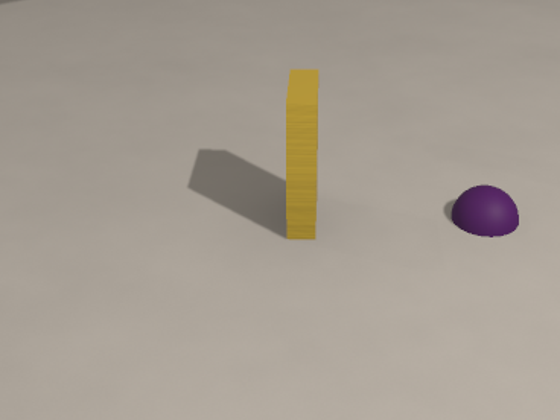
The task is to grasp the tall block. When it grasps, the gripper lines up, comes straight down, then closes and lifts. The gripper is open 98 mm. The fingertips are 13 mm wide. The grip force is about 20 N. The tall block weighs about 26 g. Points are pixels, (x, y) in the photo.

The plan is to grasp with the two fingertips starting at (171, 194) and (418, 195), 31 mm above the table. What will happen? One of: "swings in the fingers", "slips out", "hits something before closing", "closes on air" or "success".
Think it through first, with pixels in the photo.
Way in: clear.
Between the pads: nothing. They close 8 mm to the side of it.
Answer: closes on air
